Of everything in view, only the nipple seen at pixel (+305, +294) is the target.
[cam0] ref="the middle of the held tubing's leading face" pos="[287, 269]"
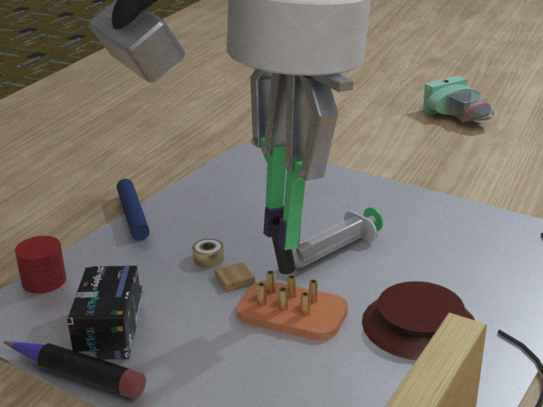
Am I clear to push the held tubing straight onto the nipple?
No. Swing the held tubing's top 9° right and 5° away from the camera, pivoting on its bottom. Move the held tubing 11.8 mm right and 15.8 mm towards the camera. Then push it straight on.
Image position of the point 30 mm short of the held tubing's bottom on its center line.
[279, 233]
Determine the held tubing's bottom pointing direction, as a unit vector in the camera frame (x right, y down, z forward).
[0.17, 0.82, 0.55]
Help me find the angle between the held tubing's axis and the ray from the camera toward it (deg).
52°
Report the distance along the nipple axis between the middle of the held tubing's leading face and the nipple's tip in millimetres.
9.1 mm
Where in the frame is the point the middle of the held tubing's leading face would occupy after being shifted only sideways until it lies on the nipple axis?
[305, 282]
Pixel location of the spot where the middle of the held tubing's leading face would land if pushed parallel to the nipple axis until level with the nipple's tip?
[287, 280]
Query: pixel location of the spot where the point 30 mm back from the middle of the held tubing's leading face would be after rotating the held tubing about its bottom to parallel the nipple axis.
[286, 230]
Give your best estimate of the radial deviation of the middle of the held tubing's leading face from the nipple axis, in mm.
19.7 mm
